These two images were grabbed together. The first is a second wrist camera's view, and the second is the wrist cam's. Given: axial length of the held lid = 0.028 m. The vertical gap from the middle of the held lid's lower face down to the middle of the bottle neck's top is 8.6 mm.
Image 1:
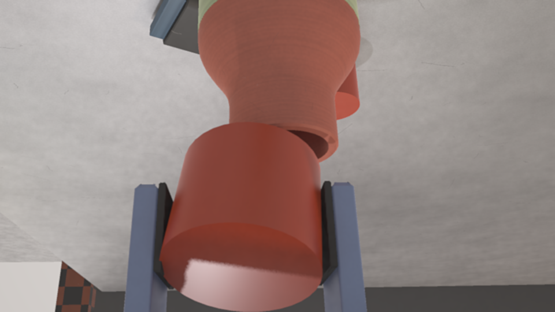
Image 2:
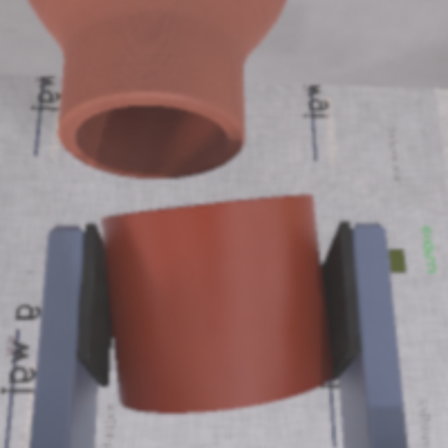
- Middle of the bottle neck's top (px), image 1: (283, 149)
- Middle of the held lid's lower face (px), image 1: (252, 172)
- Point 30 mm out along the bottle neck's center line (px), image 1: (288, 262)
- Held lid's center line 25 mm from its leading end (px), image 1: (242, 258)
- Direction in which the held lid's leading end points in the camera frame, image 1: [0.05, -0.71, 0.71]
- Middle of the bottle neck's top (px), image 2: (152, 142)
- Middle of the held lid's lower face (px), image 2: (208, 205)
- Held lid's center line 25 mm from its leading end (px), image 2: (225, 362)
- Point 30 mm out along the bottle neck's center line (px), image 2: (147, 331)
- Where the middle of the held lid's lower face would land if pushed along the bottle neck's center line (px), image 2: (208, 157)
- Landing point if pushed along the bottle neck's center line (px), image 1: (251, 141)

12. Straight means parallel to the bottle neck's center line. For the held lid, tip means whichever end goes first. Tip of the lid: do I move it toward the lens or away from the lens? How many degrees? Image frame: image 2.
Away from the lens, 21°

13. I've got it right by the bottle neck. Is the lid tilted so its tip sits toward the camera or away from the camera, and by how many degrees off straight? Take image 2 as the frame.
Tip toward the camera, 21°

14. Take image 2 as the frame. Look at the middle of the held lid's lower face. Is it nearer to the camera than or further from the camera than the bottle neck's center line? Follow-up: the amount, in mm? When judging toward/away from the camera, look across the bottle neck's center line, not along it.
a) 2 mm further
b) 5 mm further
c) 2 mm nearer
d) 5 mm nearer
b
